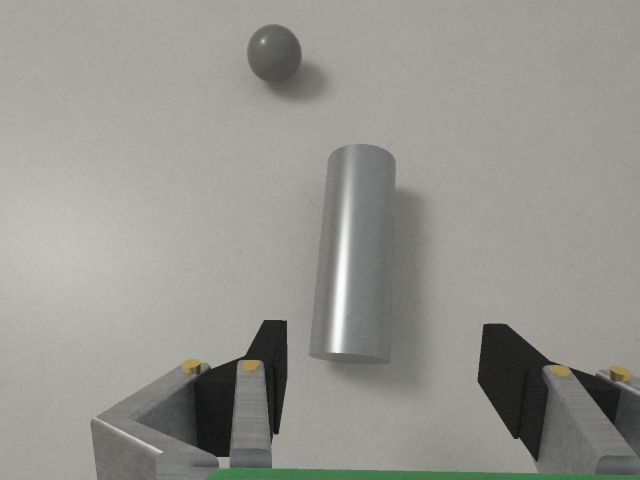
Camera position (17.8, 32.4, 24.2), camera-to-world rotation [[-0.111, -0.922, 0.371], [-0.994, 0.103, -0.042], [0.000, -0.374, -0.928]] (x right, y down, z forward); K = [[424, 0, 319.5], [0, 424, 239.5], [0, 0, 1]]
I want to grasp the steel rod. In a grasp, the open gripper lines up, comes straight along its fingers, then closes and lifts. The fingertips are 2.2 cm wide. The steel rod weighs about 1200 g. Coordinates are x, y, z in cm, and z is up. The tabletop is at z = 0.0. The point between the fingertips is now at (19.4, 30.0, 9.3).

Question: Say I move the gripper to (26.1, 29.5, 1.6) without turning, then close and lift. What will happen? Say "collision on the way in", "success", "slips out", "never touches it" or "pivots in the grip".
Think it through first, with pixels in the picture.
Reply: Open fingertips: (296, 248) and (411, 250)
Their height above the table: 1.6 cm
Way in: clear.
The fingers overlap it by 3.8 cm from their tips.
Width at the pads: 4.2 cm
Once gripped, the pads press on it about 5° from head-on.
Weight: about 1200 g
Center of mass: (355, 252)
The pads can hold that.
Answer: success

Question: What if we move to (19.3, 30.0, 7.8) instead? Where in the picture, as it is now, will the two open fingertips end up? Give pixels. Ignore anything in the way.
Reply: (290, 358) and (467, 361)

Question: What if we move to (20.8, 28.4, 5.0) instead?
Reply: (327, 327) and (474, 330)

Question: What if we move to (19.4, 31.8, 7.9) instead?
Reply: (242, 359) and (420, 362)

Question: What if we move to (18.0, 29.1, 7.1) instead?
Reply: (318, 392) and (493, 396)

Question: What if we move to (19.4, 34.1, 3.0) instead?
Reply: (211, 376) and (350, 379)

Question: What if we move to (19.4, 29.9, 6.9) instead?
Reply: (293, 357) and (461, 360)

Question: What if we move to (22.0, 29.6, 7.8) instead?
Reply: (294, 287) and (460, 290)
